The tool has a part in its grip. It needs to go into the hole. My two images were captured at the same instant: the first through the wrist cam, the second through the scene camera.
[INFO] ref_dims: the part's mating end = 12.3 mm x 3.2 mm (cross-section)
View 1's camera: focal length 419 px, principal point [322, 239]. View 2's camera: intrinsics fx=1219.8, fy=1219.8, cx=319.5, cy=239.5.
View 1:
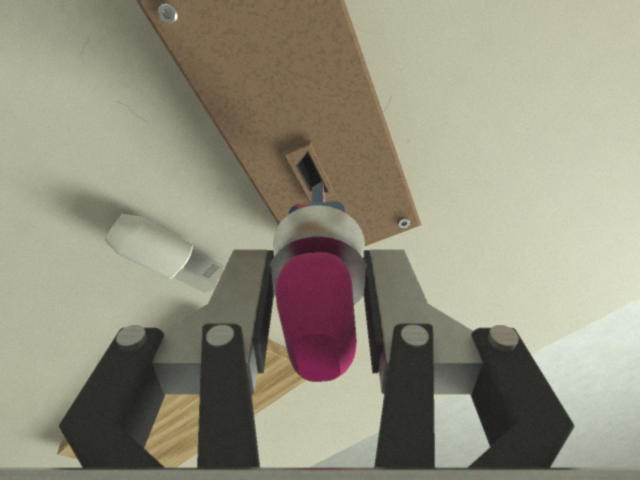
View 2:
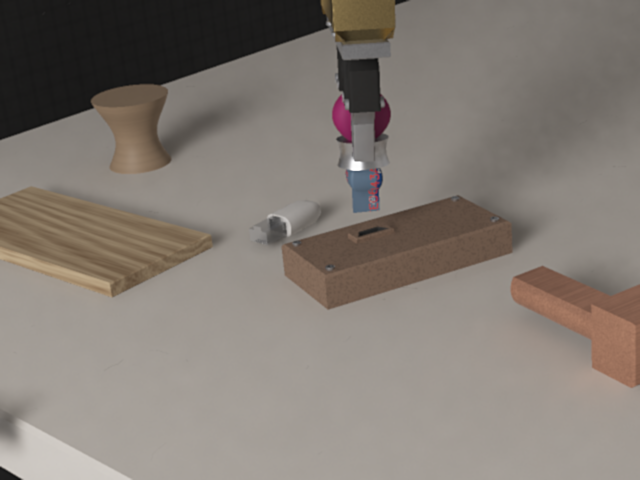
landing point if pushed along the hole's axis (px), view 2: [367, 232]
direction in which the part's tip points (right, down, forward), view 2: [0.05, 0.95, 0.30]
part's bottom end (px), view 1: [319, 199]
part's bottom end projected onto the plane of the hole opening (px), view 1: [316, 180]
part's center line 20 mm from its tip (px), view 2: [363, 168]
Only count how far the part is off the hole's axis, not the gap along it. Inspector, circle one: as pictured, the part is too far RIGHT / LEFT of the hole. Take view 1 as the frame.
Right
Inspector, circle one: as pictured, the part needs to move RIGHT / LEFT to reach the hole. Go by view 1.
Left
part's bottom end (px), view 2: [365, 210]
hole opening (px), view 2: [370, 230]
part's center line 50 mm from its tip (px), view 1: [318, 337]
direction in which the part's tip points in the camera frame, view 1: [0.00, -0.60, 0.80]
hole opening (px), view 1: [310, 175]
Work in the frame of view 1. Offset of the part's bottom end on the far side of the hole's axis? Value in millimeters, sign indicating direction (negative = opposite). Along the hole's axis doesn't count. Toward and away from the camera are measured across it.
+1.8
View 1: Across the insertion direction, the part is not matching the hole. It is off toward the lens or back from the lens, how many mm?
Back from the lens, 1.8 mm.
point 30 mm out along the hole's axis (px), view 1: [319, 237]
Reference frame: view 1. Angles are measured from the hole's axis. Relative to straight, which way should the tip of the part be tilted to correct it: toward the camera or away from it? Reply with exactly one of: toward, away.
toward
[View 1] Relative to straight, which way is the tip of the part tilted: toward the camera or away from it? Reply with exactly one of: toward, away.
away
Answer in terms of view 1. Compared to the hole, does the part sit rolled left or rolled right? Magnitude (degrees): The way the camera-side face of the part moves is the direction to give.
right, 17.2 degrees
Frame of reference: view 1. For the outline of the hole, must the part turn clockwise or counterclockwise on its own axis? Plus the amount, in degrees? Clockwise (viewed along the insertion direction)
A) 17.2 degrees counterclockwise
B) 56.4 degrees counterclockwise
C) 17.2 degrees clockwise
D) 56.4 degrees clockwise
A
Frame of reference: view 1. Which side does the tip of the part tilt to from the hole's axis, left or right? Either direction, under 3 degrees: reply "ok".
right
